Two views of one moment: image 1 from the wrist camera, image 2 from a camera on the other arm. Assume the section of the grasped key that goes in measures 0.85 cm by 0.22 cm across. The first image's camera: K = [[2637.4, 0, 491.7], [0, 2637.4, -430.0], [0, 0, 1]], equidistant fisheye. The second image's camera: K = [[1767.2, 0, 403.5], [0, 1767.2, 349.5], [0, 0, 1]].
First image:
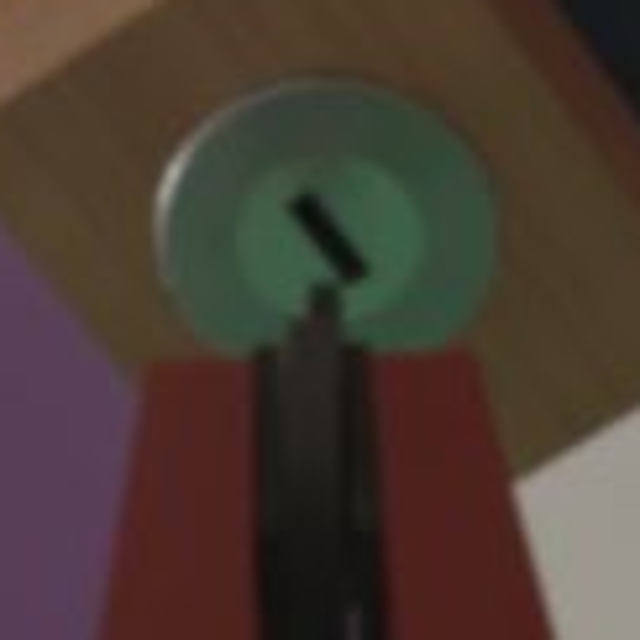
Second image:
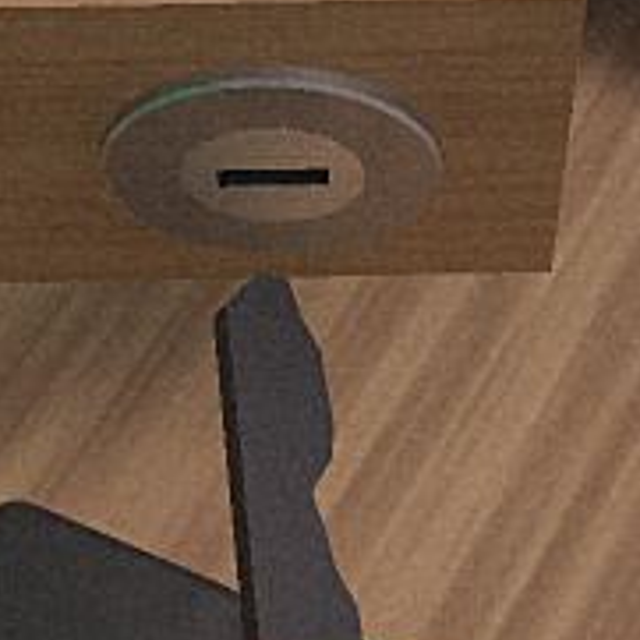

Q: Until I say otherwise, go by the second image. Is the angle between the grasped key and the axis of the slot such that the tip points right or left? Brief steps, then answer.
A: Tip at [265, 281]
20 mm back along its center line: [292, 531]
If it were straight, that would be at [261, 530]
The difference has a component of 31.9 px right
At about 13.91 px/mm, that's 31.9 / 13.91 = 2.3 mm
Its rear end leans asin(2.3 / 20) = 7° that way, so its tip points left
Answer: left

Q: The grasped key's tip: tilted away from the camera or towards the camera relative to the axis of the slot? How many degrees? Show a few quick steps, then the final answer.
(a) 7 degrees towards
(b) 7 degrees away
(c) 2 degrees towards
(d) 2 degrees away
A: Tip at [265, 281]
20 mm back along its center line: [292, 531]
If it were straight, that would be at [261, 530]
The difference has a component of 2.7 px away from the camera
At about 4.45 px/mm, that's 2.7 / 4.45 = 0.6 mm
Its rear end leans asin(0.6 / 20) = 2° that way, so its tip points towards the camera
Answer: c

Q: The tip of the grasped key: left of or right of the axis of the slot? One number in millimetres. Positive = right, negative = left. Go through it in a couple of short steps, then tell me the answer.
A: Tip at [265, 281], slot at [272, 177]
Gap along the axis ≈ 9.5 mm
Pushed straight in, it lands at [268, 173]
Its miss has a component of 4.8 px left
Scale that way ≈ 12.72 px/mm
Offset = 4.8 / 12.72 = 0.4 mm
Answer: -0.4

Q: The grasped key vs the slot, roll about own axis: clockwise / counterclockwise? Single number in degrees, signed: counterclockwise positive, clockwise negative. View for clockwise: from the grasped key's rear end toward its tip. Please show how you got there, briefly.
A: Across its tip, its midline runs from [251, 279] to [280, 283]
Matched to the slot, that would run from [249, 283] to [282, 279]
So it's rolled about 33° clockwise
Answer: -33

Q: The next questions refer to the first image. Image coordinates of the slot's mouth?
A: [329, 238]

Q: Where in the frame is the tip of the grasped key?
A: [327, 298]

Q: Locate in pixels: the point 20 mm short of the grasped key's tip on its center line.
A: [323, 397]

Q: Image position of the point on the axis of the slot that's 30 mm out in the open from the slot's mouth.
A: [336, 423]

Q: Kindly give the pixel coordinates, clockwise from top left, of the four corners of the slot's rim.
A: [282, 205], [310, 187], [375, 271], [347, 288]

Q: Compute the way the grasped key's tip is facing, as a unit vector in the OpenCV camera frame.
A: [-0.05, -0.07, 1.00]

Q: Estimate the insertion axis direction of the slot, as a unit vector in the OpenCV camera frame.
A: [-0.07, -0.18, 0.98]

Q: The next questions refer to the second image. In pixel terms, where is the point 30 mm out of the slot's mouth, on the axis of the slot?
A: [266, 539]

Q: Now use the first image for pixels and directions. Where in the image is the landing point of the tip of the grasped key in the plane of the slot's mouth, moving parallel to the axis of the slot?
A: [325, 245]
